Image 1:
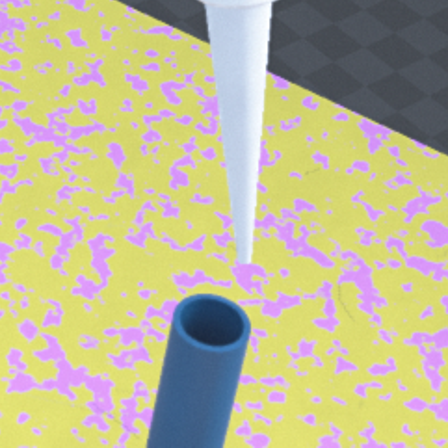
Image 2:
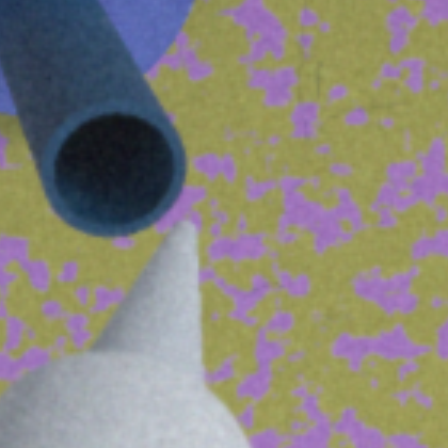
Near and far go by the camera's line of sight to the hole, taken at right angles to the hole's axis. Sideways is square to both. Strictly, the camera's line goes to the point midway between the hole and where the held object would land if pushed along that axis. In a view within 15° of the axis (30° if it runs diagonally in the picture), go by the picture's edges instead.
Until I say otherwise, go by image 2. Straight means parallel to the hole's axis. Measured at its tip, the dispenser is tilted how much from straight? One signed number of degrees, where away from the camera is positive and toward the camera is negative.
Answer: +11°

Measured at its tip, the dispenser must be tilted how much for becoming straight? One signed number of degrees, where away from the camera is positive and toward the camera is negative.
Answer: -11°

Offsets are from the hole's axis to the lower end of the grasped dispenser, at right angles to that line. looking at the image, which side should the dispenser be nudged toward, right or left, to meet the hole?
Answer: left

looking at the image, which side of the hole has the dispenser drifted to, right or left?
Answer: right

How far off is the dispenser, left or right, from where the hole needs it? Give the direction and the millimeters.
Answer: 3.2 mm right

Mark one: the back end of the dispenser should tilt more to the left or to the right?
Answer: right

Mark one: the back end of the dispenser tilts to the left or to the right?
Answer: left
